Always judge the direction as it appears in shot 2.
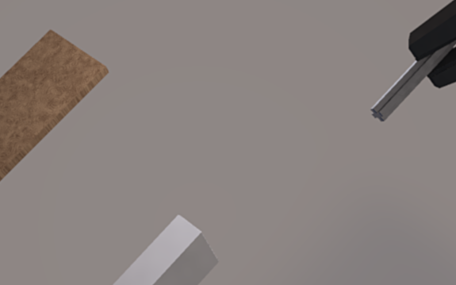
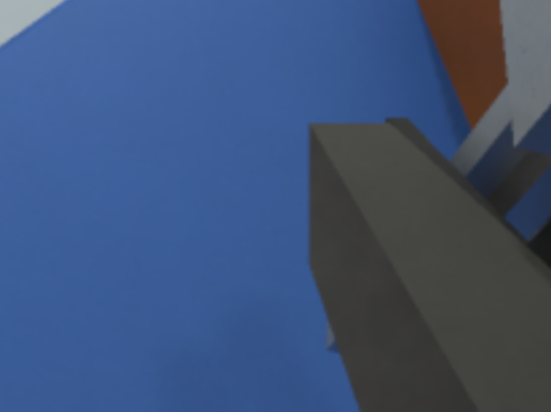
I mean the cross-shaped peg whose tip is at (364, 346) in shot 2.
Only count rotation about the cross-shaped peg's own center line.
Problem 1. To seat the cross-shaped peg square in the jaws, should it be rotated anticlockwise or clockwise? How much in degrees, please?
anticlockwise, 12°
